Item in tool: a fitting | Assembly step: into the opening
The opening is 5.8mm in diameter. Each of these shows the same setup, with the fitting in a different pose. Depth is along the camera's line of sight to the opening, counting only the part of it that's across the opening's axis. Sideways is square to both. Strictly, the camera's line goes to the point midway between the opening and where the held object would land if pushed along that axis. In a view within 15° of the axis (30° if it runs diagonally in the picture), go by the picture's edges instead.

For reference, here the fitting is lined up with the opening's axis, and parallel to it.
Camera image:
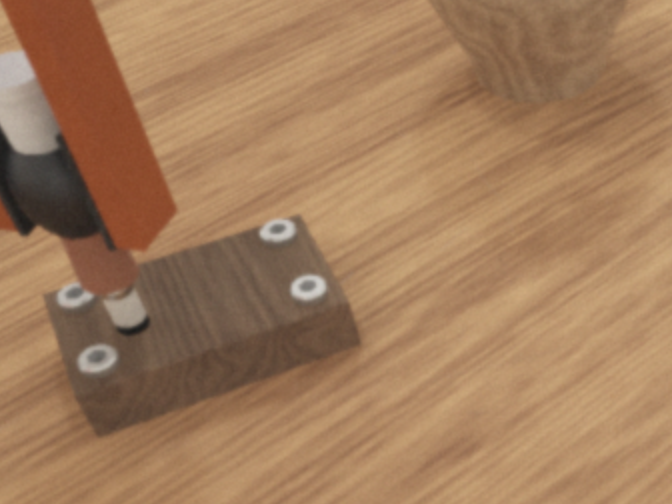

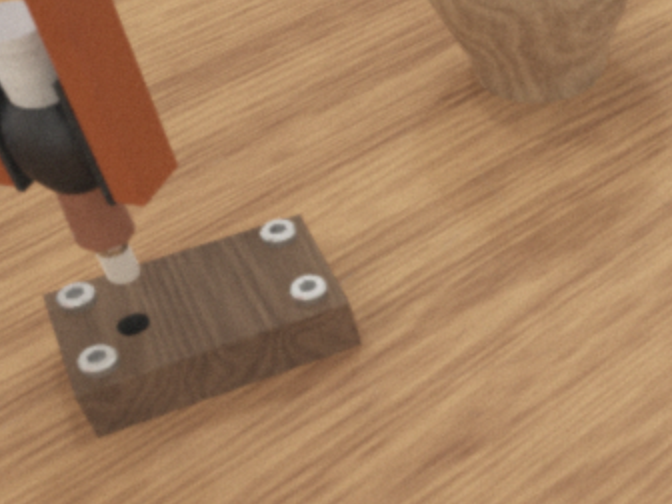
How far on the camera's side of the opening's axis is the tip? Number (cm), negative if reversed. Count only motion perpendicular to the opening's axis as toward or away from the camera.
-0.2

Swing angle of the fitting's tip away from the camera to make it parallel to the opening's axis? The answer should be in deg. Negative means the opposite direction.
-3

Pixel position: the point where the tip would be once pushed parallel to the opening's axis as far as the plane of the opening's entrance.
(142, 312)

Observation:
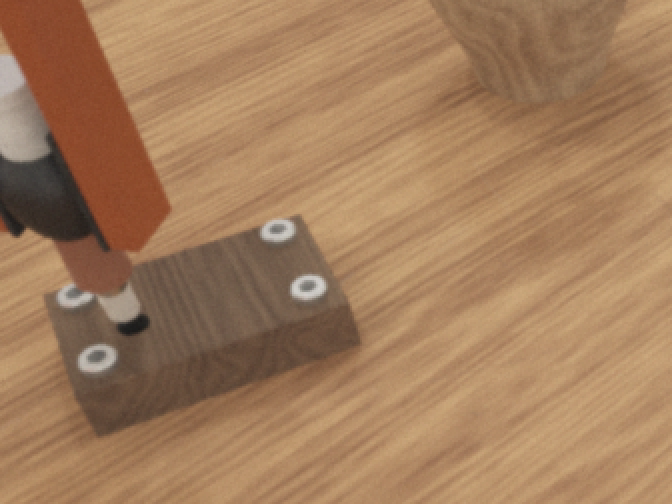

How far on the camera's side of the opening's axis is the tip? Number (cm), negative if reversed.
0.1

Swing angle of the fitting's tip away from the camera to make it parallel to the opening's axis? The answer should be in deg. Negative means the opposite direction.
-5

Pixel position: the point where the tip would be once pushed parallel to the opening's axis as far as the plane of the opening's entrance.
(133, 329)

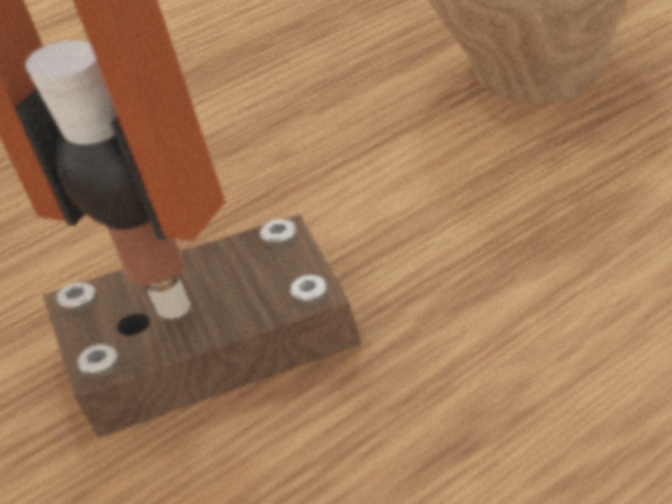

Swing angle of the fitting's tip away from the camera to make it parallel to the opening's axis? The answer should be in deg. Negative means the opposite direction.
0

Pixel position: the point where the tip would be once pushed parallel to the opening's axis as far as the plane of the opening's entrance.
(179, 320)
